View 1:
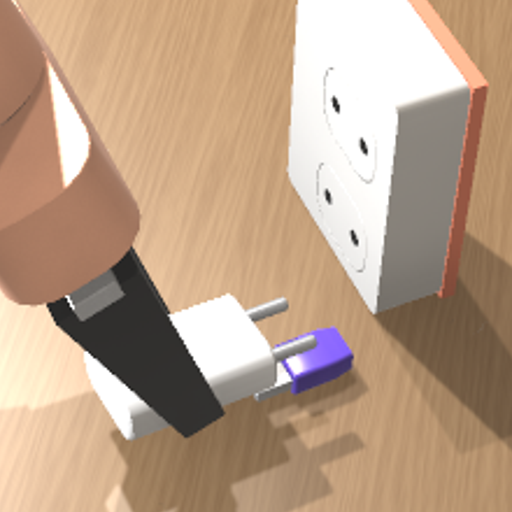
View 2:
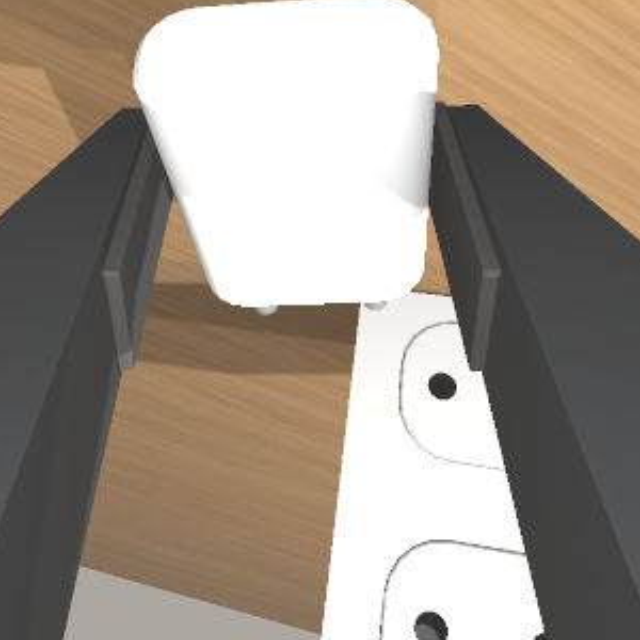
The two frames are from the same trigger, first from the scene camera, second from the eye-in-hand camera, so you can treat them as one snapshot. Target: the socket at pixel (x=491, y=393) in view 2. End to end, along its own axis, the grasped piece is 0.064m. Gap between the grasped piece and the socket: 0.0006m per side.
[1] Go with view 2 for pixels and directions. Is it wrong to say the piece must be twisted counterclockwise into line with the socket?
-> Yes

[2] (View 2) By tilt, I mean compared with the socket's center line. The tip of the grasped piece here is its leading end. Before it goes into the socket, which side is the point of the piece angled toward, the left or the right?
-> It's angled toward the right.

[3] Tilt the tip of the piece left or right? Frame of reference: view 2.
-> Left

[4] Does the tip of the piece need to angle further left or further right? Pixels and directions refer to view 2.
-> Further left

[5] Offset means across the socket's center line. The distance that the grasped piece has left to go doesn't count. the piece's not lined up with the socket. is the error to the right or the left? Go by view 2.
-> to the left

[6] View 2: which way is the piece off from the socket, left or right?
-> left

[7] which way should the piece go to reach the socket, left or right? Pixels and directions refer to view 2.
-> right
